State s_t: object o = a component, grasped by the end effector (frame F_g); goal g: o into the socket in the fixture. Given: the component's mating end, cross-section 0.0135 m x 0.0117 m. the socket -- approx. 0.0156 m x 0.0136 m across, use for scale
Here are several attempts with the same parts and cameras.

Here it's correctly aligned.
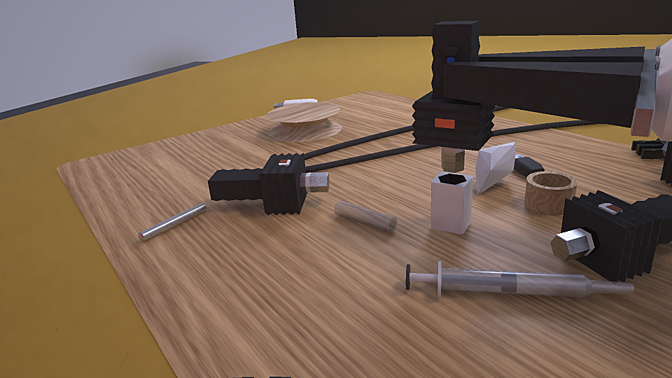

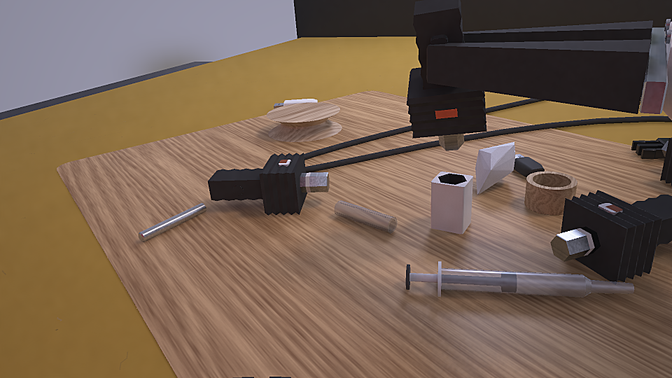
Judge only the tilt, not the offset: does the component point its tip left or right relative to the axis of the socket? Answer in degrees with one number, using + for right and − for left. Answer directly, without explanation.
6
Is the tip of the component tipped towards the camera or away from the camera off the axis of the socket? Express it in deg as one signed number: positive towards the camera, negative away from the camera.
-20
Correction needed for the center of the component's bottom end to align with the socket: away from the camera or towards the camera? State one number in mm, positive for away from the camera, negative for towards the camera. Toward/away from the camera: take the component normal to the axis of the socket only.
5.0
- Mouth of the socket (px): x=452, y=178
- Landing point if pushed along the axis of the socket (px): x=450, y=182
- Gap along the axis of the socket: 23.1 mm

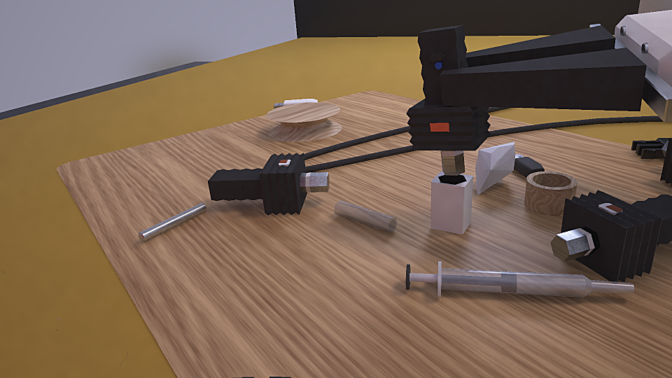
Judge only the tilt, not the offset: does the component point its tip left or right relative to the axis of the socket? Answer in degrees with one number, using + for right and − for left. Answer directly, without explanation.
6
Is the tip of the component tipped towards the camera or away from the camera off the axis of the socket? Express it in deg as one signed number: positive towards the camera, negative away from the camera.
2
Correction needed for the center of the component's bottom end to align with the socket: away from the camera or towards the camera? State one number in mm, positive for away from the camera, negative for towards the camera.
-1.4
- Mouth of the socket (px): x=452, y=178
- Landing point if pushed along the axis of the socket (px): x=453, y=178
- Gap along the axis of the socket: 3.7 mm

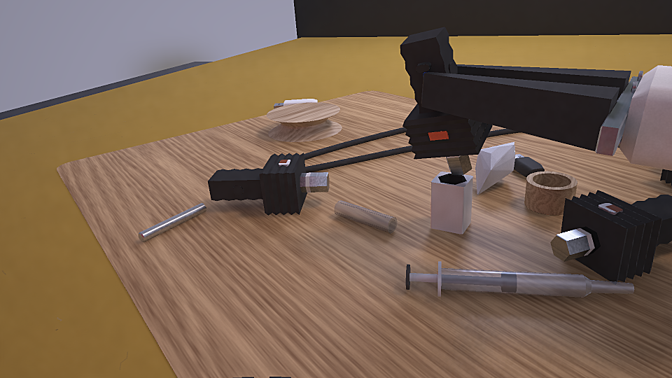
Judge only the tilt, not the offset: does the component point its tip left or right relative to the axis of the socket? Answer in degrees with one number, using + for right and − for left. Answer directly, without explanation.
15
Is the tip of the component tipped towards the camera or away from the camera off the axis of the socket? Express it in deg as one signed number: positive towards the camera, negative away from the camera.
-9
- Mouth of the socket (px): x=452, y=178
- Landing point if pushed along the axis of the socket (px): x=460, y=178
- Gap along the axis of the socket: 5.7 mm

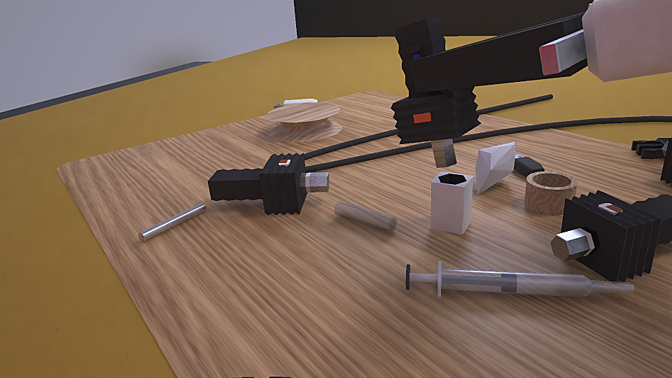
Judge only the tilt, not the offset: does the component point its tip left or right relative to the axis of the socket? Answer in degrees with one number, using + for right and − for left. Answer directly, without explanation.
12
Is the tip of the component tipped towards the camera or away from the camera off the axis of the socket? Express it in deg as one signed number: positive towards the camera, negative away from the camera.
7
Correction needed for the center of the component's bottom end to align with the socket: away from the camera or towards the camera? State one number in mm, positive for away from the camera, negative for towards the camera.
-0.3
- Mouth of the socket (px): x=452, y=178
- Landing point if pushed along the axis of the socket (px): x=446, y=178
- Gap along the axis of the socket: 8.8 mm

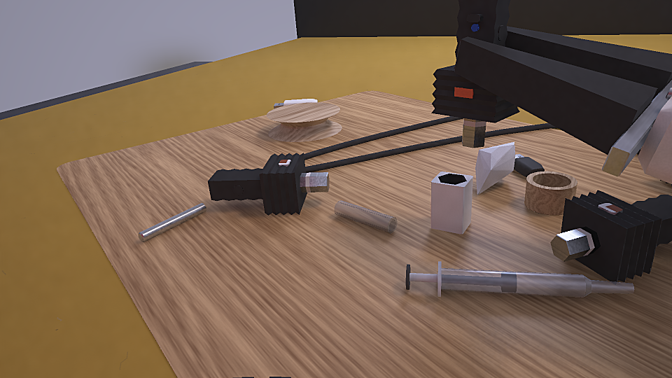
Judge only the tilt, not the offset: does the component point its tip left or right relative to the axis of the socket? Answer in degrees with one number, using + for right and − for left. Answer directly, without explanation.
-2
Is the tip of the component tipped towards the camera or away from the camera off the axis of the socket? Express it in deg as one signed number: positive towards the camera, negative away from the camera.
3
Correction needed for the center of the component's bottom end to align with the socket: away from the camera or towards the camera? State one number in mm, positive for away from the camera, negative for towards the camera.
0.1
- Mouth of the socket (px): x=452, y=178
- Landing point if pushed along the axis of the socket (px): x=471, y=179
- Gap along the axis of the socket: 21.1 mm

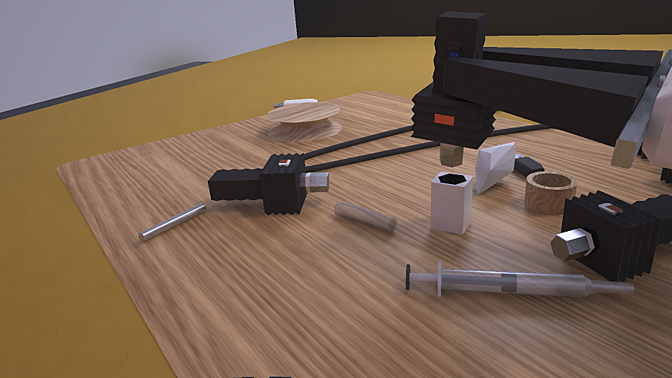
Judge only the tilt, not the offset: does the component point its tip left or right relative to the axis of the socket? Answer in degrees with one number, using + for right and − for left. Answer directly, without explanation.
-2
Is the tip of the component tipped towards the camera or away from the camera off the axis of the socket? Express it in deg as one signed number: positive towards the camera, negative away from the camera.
-6
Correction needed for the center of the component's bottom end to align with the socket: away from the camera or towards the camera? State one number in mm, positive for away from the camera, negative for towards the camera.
2.7
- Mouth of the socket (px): x=452, y=178
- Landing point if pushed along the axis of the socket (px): x=450, y=180
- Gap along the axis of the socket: 11.3 mm

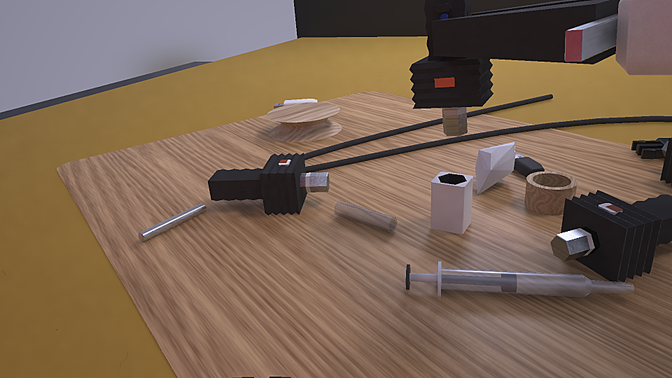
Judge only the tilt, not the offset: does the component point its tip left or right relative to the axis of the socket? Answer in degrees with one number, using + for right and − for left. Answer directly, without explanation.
5
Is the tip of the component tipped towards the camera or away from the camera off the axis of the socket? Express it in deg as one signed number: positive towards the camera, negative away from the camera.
2
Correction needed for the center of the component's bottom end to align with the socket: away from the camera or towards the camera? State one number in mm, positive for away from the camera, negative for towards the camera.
-1.6
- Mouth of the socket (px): x=452, y=178
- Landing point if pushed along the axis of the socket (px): x=454, y=177
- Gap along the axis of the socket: 27.1 mm
